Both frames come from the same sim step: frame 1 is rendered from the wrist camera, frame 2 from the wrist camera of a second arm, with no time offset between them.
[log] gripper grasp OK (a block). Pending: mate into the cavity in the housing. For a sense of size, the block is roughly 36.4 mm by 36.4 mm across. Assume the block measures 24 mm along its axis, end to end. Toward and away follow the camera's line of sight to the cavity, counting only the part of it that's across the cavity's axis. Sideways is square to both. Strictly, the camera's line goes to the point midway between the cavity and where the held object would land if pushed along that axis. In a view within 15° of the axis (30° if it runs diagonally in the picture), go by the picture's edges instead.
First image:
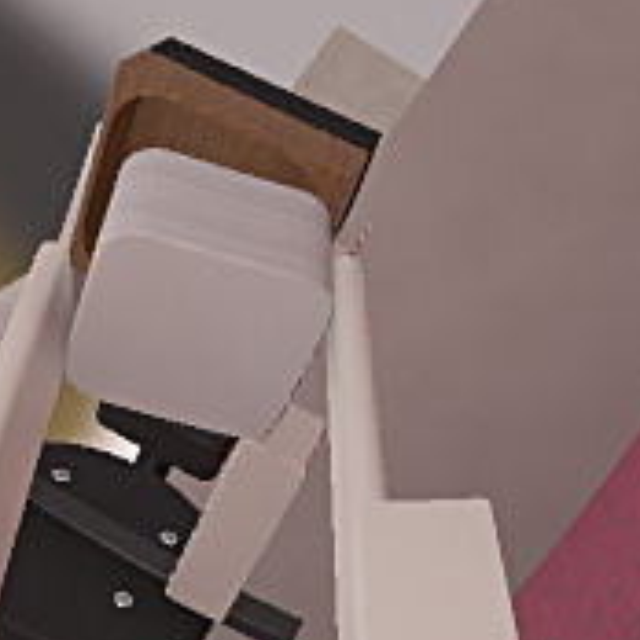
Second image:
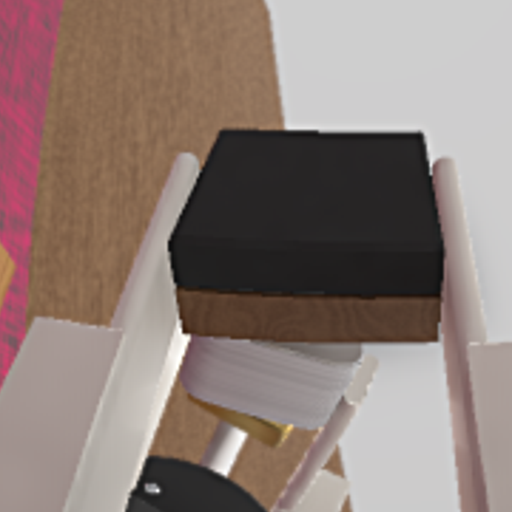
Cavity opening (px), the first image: (193, 226)
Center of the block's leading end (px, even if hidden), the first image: (205, 253)
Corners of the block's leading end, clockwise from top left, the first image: (133, 140), (335, 201), (268, 348), (86, 296)
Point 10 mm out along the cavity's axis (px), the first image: (170, 249)
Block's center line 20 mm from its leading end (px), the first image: (194, 327)
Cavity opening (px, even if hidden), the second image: (316, 271)
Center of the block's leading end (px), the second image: (289, 299)
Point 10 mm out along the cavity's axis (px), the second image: (318, 305)
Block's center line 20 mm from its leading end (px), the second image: (264, 355)
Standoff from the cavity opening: 12.1 mm
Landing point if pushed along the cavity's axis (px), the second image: (286, 259)
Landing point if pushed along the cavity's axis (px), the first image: (231, 225)
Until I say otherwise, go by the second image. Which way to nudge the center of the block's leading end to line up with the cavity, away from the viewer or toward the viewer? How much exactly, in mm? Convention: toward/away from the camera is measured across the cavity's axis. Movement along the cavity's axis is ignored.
Toward, 5.0 mm
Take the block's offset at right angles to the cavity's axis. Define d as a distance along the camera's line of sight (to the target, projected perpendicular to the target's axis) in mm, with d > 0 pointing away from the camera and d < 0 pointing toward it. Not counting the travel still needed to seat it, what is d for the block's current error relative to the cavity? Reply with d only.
5.0
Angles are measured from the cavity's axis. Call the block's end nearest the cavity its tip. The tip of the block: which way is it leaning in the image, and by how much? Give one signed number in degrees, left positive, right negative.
-21°
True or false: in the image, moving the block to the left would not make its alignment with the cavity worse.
False
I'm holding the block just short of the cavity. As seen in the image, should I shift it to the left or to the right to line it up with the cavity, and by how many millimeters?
To the right, 6.4 mm
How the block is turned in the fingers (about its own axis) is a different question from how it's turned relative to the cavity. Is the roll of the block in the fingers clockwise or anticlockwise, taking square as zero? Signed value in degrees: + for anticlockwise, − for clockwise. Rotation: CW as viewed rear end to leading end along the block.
-17
